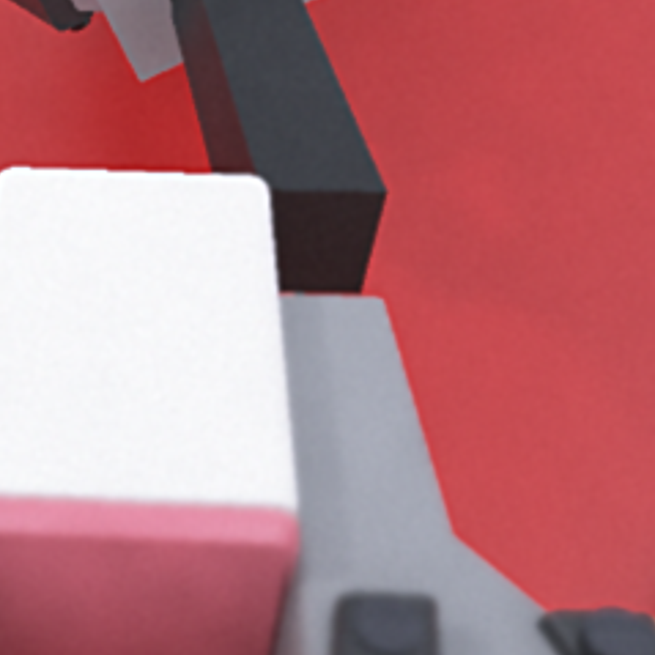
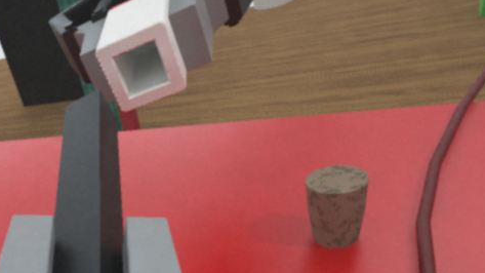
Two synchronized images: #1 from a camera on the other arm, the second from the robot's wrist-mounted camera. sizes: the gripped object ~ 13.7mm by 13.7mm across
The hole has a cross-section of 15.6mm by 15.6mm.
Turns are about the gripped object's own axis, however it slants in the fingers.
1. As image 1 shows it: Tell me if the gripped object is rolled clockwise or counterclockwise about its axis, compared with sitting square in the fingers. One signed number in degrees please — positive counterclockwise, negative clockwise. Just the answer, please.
-30
